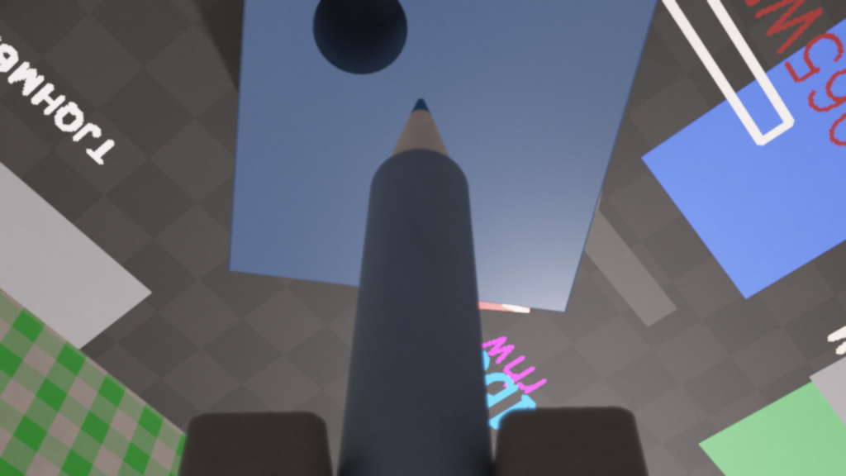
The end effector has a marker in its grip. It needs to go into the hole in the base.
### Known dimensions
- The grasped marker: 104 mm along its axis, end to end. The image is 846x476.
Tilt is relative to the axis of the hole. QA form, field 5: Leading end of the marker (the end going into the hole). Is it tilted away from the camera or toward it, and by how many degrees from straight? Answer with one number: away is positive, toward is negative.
-2°

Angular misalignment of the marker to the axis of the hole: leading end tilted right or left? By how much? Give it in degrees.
Right, 1 degree

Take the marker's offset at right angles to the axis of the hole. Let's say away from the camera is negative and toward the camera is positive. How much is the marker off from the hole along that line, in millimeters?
-2 mm

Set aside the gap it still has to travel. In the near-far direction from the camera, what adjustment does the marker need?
Move it nearer the camera.

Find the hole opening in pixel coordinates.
[360, 28]

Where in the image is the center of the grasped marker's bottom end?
[420, 101]

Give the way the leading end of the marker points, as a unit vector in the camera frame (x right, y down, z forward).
[0.00, -0.52, 0.85]

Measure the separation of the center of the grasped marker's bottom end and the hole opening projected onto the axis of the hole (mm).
35 mm

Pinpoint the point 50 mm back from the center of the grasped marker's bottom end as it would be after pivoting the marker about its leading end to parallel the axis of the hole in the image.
[428, 255]

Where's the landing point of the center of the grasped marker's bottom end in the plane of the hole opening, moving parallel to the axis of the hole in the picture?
[417, 40]
